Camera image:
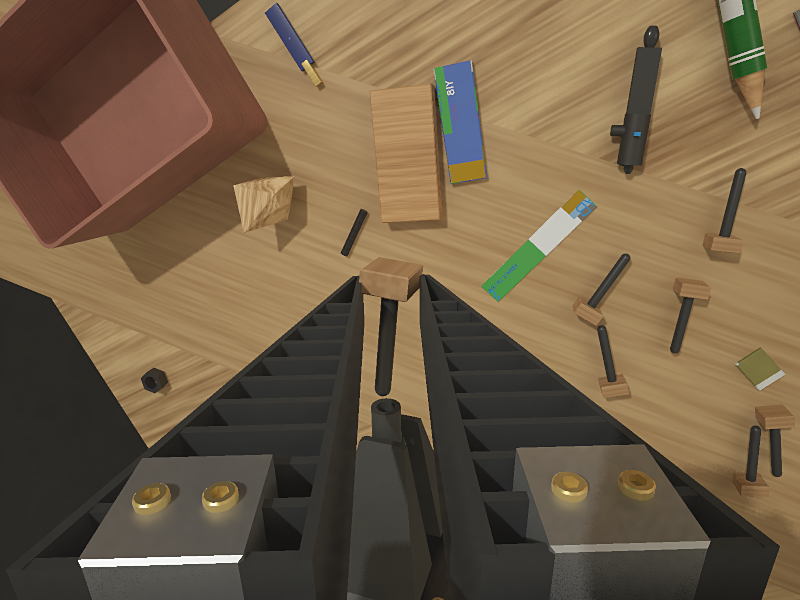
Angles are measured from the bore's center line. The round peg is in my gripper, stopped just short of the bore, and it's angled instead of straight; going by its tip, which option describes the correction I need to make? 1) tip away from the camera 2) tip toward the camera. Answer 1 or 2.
1

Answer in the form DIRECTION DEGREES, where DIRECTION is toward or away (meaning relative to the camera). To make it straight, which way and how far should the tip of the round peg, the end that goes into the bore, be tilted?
away 1.6

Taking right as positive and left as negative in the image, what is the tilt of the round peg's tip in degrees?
-5.6°

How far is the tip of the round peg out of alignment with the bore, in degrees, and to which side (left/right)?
5.6 degrees, left

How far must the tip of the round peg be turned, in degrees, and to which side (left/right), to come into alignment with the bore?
5.6 degrees, right

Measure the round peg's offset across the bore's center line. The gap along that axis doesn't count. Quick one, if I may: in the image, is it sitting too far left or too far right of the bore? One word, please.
left
